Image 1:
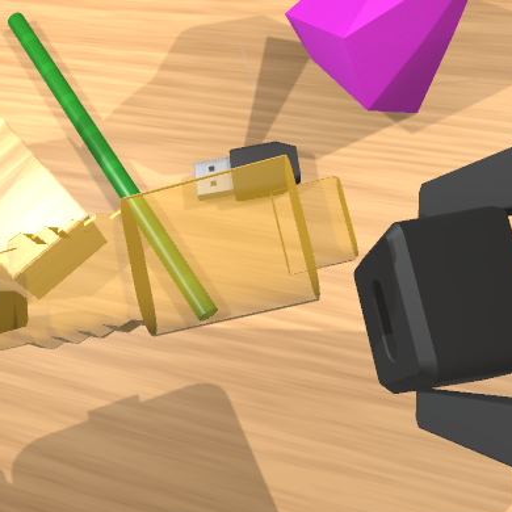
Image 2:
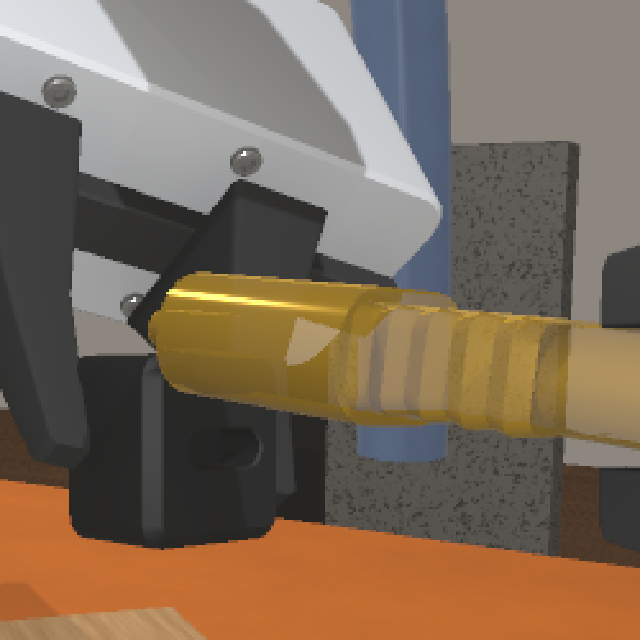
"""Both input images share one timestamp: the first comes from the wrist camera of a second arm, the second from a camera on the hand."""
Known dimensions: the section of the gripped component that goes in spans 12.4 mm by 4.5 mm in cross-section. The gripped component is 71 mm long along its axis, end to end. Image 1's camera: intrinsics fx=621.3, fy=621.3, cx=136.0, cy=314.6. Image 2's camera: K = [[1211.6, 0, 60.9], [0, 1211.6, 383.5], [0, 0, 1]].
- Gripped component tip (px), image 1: [347, 217]
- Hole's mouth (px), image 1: [383, 320]
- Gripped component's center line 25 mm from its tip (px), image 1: [172, 259]
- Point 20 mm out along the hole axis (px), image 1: [256, 341]
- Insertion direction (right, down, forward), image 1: [0.98, -0.17, -0.07]
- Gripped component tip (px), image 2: [184, 329]
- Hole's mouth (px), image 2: [225, 448]
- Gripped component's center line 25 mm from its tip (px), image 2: [361, 352]
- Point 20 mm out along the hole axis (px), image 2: [352, 456]
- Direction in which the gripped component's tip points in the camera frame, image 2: [-0.63, -0.13, 0.77]
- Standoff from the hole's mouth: 6.0 mm
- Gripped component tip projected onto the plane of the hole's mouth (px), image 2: [149, 331]
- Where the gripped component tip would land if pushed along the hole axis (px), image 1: [391, 209]

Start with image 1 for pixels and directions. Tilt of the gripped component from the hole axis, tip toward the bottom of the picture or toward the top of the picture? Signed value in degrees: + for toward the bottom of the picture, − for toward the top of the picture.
-3

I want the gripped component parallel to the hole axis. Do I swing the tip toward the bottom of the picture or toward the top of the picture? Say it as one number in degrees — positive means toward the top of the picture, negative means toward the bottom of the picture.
-3

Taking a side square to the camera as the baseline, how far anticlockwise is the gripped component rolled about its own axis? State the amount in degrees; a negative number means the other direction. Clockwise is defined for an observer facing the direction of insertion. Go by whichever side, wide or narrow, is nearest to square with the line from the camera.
16

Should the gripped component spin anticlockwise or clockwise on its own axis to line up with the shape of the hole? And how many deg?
1° anticlockwise

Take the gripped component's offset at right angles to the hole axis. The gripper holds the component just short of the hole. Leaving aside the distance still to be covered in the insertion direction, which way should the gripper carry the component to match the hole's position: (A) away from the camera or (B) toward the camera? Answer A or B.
A

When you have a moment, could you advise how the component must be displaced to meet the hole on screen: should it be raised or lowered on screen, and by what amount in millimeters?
Lowered, 15.9 mm

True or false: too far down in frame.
False

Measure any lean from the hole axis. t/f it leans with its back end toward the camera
false

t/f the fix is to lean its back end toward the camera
true
